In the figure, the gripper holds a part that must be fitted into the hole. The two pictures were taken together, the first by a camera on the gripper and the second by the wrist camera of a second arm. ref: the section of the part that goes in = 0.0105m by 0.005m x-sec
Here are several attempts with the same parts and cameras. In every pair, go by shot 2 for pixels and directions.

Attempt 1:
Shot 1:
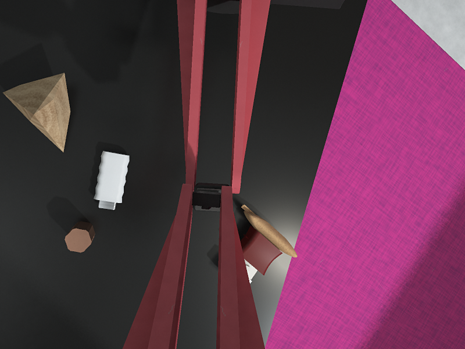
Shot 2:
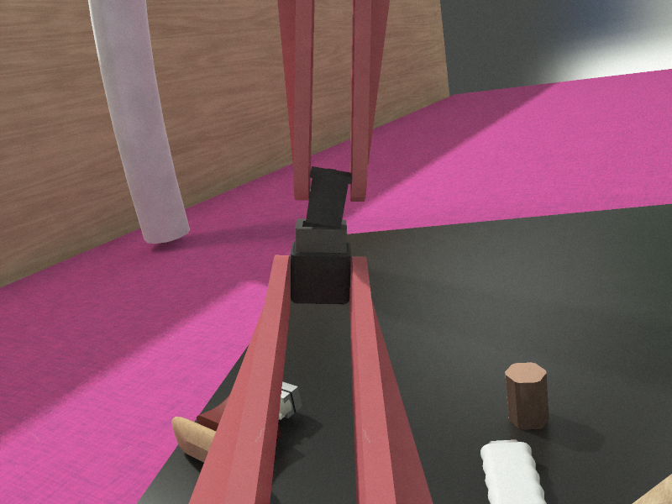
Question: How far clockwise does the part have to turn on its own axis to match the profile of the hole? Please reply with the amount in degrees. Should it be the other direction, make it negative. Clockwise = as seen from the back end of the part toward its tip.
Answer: -2
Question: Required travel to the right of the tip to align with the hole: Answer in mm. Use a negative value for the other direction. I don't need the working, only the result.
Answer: -0.6
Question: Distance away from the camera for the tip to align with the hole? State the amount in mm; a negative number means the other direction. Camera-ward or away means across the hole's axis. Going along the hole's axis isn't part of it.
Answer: 1.6
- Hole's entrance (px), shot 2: (321, 224)

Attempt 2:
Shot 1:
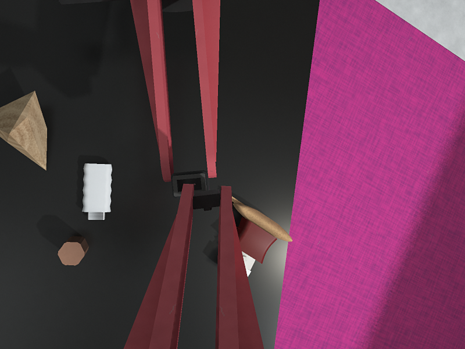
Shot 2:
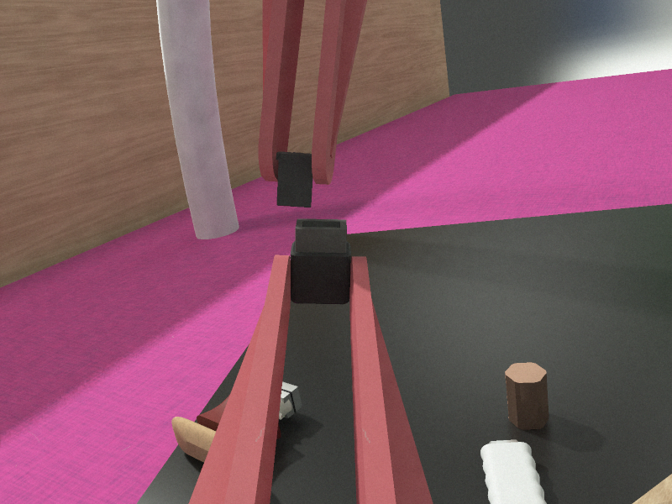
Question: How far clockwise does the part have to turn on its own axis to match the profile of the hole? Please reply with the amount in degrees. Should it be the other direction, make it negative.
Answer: 2
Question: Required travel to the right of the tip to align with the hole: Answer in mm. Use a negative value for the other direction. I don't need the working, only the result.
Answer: 8.4
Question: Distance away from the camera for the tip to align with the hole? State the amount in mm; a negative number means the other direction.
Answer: -6.0
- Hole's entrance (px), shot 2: (321, 224)

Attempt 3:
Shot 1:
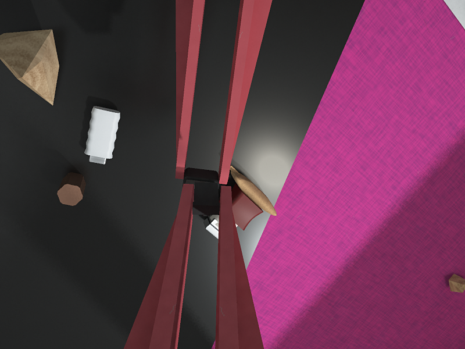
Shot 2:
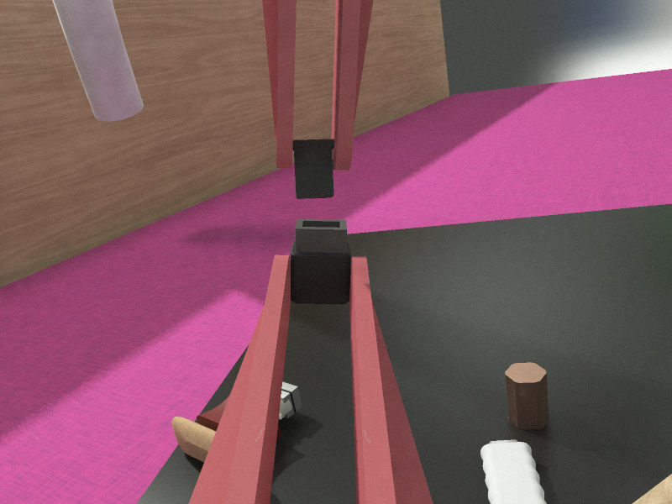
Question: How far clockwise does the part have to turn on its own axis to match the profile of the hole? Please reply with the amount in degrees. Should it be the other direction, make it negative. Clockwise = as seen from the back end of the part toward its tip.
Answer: 4
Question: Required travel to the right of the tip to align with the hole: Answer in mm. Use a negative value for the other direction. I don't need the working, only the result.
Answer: 2.0
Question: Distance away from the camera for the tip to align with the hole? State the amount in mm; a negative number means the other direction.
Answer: 8.7
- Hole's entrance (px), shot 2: (321, 224)

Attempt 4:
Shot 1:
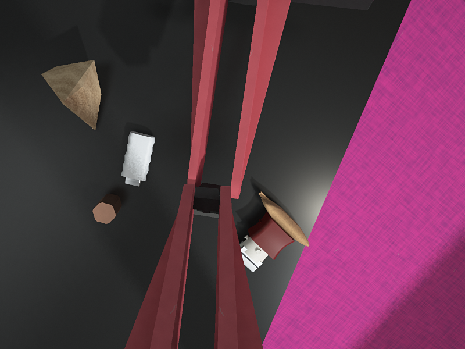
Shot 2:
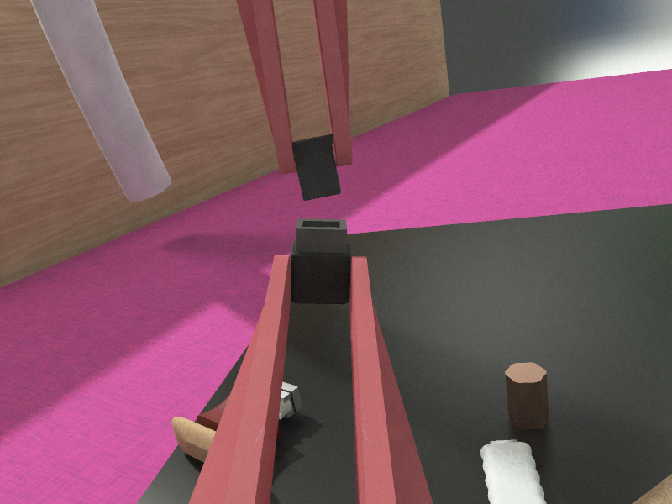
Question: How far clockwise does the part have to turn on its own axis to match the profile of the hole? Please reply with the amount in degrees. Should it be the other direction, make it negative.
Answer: -1
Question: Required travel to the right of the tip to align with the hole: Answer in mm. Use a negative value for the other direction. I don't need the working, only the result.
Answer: -0.2
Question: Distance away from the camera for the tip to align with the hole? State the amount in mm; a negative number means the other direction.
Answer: 10.2
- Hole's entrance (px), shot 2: (321, 224)

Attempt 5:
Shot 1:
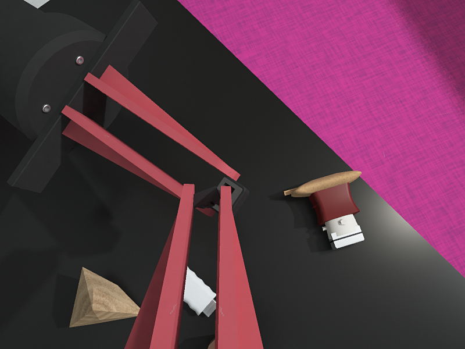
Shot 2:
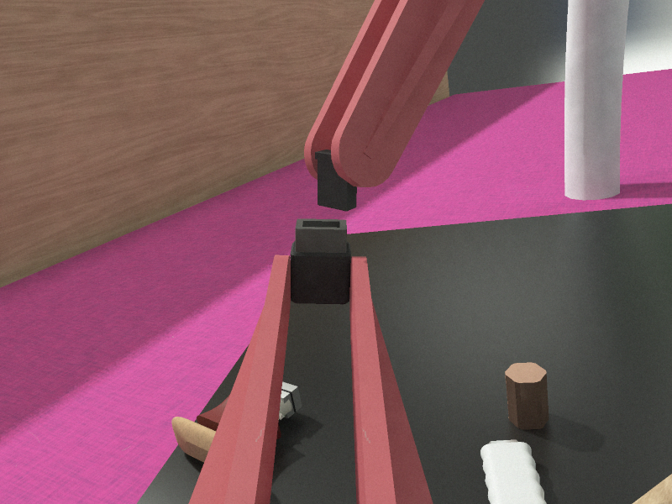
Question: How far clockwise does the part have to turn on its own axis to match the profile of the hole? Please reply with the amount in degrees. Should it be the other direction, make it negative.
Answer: -36
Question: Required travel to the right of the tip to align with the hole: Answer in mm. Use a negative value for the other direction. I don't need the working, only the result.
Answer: -4.5
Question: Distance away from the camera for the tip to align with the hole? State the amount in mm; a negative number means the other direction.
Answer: 2.0
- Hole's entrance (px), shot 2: (321, 224)
